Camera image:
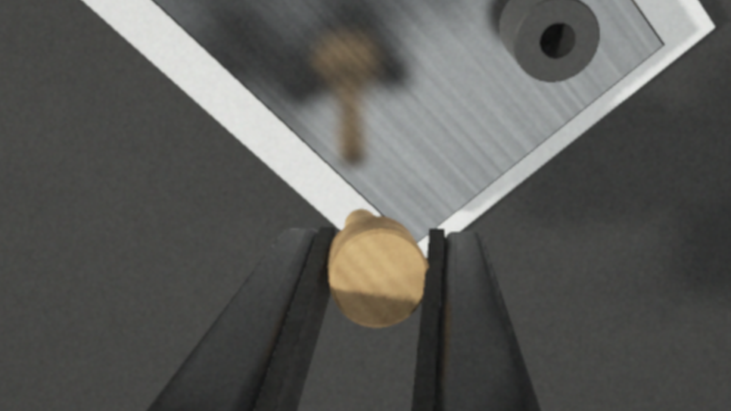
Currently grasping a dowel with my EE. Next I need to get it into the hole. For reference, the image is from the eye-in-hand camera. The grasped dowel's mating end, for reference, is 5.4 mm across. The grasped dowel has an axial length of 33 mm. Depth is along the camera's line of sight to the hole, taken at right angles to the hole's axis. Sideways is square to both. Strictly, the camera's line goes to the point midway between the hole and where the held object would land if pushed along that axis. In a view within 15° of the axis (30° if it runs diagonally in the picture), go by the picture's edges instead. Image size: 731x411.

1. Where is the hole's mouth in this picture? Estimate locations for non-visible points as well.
(557, 40)
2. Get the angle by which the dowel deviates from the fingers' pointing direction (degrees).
25°
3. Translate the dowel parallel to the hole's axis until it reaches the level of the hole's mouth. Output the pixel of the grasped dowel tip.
(359, 217)
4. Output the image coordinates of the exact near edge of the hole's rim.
(551, 24)
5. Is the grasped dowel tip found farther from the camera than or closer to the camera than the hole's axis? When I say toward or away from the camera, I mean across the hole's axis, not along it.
farther
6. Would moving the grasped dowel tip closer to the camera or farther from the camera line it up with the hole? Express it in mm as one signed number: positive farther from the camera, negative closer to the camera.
-14
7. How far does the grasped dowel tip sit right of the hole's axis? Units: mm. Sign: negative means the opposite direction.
-42
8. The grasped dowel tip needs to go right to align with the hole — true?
yes
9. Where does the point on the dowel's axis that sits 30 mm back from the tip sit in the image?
(378, 273)
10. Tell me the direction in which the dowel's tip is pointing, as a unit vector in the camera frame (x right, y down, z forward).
[-0.19, -0.02, 0.98]
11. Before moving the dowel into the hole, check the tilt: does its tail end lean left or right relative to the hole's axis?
right
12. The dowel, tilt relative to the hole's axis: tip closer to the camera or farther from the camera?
farther
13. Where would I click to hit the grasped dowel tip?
(360, 224)
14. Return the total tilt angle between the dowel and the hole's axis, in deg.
20°
